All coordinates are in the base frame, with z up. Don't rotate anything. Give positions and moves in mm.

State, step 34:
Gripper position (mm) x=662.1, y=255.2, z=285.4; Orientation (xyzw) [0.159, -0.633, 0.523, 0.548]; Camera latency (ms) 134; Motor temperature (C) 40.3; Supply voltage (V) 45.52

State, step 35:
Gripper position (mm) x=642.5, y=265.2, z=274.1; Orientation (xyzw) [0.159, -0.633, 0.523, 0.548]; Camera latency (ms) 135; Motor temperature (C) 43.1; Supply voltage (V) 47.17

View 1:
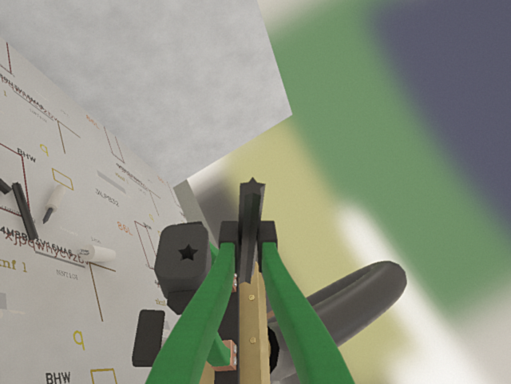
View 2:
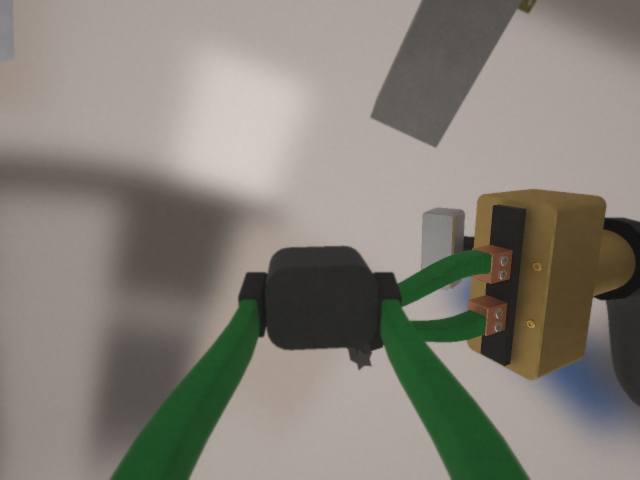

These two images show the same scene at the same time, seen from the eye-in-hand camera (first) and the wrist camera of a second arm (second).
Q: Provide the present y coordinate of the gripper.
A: 265.2
